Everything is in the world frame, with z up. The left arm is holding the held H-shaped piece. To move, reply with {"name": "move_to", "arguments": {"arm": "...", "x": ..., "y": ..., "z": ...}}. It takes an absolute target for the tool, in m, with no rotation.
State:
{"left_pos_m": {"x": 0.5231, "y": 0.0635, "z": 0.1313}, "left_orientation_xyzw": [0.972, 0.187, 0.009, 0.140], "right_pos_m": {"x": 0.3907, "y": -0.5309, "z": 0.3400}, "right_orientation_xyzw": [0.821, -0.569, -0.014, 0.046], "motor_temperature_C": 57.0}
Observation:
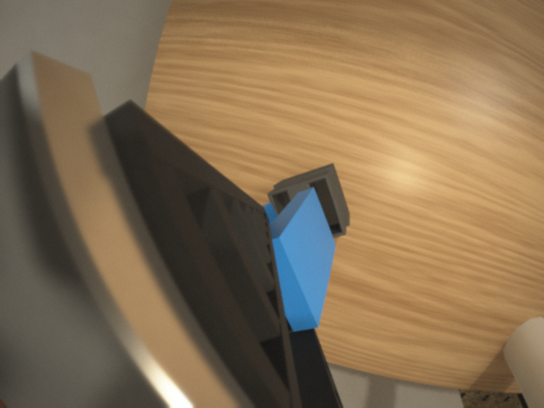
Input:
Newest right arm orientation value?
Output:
[0.821, -0.569, -0.014, 0.046]
